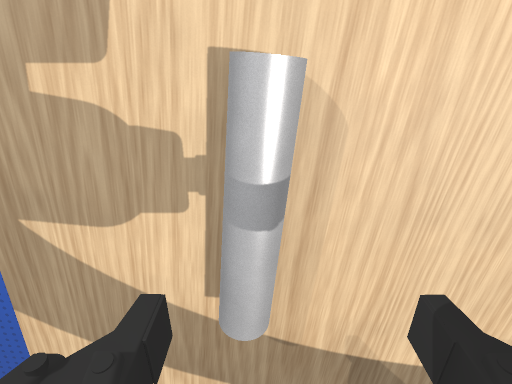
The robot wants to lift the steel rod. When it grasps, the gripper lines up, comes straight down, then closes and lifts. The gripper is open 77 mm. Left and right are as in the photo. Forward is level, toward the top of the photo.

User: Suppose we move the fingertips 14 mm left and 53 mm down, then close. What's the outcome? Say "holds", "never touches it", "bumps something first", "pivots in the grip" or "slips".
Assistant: never touches it
